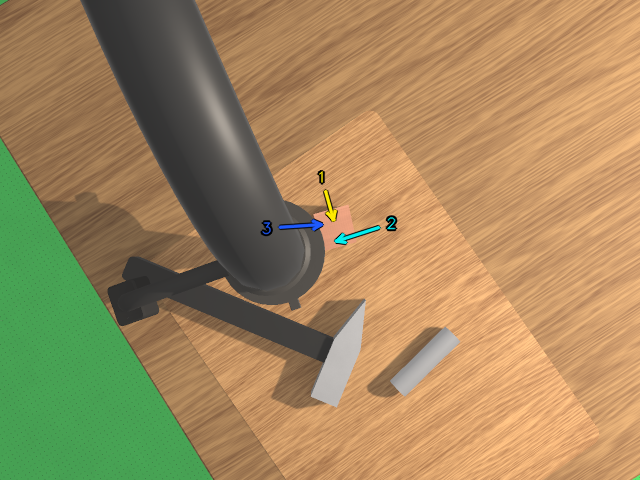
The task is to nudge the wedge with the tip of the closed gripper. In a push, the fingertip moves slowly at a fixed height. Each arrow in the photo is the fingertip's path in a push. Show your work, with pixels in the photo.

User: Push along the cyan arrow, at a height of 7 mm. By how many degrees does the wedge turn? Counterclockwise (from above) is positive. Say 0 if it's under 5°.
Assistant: Center of mass: (334, 223)
Path: (378, 227) to (336, 241)
Looking along the push, its line passes 17 mm left of the center of mass.
Pushing on the left turns it clockwise.
Answer: -43
